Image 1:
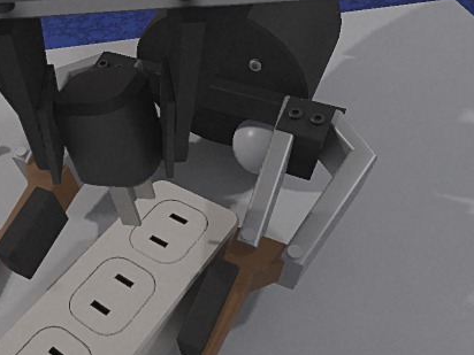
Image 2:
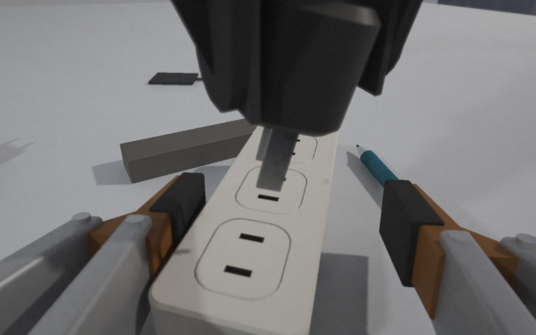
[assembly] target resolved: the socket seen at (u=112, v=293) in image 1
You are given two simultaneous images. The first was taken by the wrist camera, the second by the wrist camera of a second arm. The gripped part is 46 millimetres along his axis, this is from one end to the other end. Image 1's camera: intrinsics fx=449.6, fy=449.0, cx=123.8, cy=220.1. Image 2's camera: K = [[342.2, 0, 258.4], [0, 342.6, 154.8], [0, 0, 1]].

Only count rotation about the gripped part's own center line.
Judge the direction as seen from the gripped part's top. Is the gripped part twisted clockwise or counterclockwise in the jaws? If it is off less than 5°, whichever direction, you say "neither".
Clockwise

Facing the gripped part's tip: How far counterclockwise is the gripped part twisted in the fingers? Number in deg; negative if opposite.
25

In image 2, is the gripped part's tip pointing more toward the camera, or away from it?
Away

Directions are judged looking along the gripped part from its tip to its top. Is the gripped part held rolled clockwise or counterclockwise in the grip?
Counterclockwise
